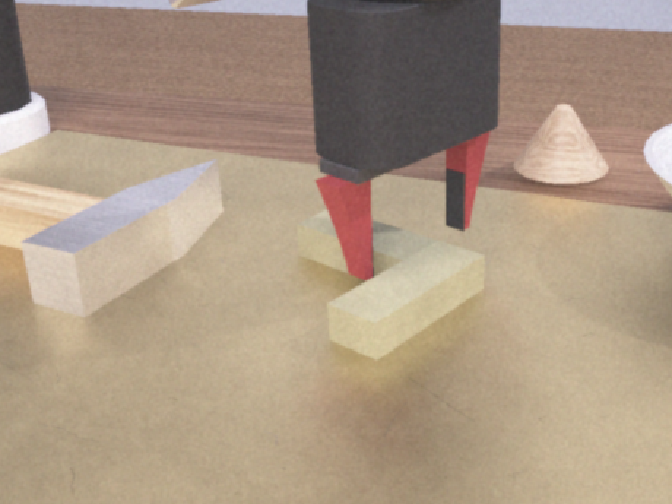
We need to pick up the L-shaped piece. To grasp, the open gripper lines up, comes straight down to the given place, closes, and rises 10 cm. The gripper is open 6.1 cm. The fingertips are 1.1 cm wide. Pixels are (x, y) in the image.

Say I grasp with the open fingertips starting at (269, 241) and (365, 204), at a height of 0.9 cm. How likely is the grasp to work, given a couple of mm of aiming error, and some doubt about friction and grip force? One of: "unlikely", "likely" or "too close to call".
too close to call
